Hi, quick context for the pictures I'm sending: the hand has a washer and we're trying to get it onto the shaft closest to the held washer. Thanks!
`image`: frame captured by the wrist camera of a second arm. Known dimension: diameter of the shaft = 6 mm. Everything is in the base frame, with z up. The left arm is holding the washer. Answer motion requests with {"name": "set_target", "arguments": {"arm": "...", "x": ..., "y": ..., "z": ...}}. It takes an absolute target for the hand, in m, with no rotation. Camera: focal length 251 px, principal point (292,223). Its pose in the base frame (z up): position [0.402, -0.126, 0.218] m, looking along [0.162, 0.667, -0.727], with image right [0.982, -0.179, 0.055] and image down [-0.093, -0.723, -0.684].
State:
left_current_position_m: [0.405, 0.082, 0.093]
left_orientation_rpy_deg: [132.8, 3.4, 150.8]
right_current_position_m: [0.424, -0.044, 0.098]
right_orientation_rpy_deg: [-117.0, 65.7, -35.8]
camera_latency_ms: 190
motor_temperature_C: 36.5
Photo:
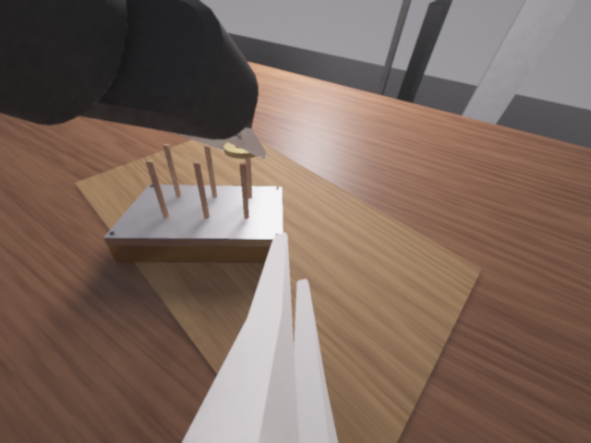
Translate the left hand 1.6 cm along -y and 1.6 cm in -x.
{"name": "set_target", "arguments": {"arm": "left", "x": 0.389, "y": 0.066, "z": 0.093}}
